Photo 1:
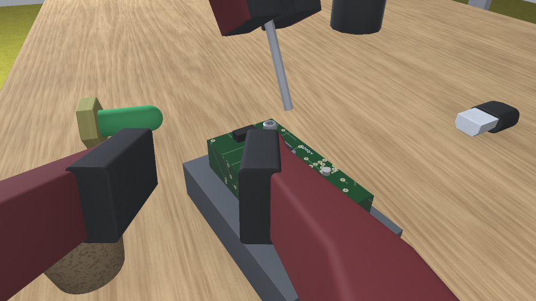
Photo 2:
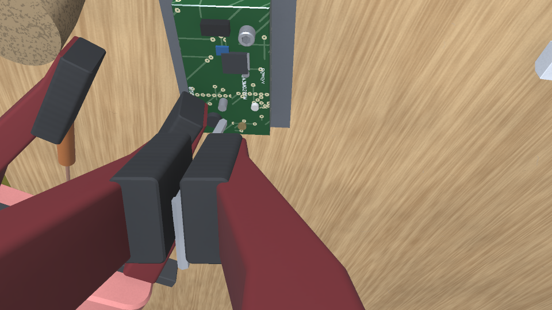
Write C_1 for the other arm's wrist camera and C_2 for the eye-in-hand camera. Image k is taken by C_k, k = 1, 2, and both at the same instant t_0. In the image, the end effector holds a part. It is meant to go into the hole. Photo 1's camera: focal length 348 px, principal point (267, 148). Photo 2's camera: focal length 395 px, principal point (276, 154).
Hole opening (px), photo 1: (270, 123)
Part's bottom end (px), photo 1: (288, 109)
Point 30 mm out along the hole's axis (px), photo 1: (271, 58)
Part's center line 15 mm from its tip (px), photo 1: (279, 68)
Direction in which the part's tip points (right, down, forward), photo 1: [0.24, 0.93, 0.29]
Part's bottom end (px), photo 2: (223, 122)
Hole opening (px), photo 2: (246, 40)
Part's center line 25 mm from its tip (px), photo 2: (207, 150)
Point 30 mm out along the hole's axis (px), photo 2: (237, 93)
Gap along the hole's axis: 19.9 mm
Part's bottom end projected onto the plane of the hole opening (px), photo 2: (230, 88)
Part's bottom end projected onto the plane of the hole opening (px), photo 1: (286, 153)
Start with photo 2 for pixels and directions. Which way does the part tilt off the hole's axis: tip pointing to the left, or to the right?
Right
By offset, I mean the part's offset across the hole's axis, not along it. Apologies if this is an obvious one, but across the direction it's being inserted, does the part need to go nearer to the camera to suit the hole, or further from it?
nearer
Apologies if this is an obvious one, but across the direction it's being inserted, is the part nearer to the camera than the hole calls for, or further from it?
further
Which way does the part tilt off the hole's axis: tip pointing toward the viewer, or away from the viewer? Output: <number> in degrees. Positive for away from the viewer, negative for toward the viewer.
22
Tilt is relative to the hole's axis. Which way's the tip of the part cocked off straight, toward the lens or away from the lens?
Away
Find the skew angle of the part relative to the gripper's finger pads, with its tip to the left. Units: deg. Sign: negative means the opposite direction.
-4
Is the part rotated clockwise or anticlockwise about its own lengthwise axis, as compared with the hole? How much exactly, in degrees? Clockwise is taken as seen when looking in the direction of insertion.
Hard to tell from this view: probably between 9° clockwise and 21° anticlockwise. I'd look again from closer, or from another side.
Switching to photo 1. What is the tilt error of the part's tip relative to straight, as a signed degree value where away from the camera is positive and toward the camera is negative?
-17°
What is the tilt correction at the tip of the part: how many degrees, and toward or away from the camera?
17° away from the camera
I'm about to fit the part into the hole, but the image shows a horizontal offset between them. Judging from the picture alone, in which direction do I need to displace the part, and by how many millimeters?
Left, 7.4 mm.
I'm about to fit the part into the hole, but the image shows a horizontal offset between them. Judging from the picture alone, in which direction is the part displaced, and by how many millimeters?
Right, 7.4 mm.
